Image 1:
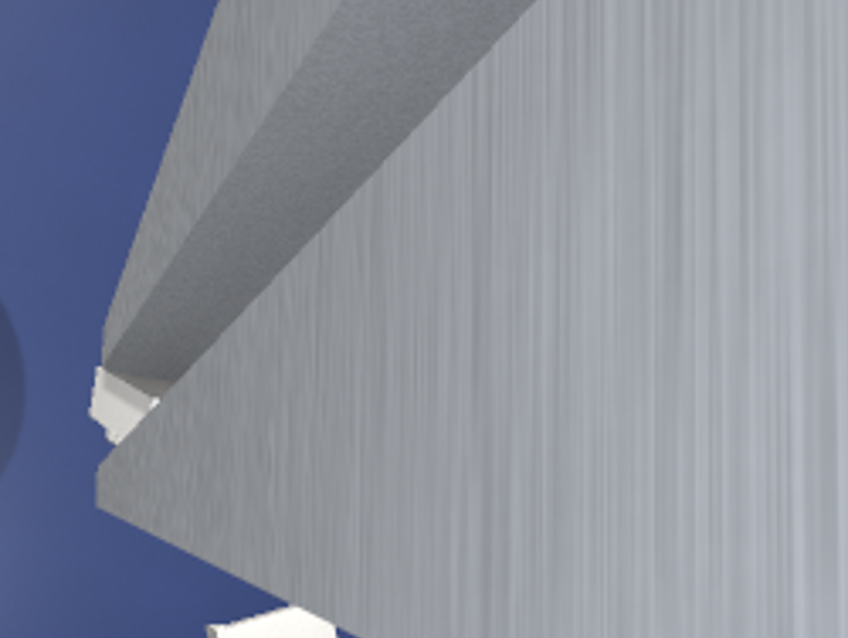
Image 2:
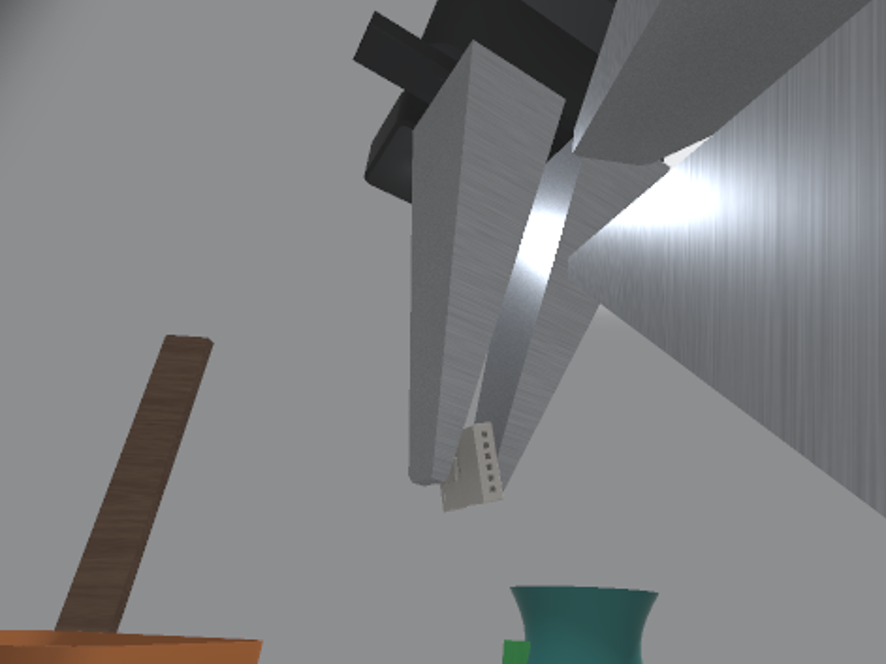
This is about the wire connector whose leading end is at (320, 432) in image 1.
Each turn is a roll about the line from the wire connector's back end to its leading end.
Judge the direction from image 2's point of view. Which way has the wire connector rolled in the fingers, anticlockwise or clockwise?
Anticlockwise

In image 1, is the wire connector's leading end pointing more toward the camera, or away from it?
Away
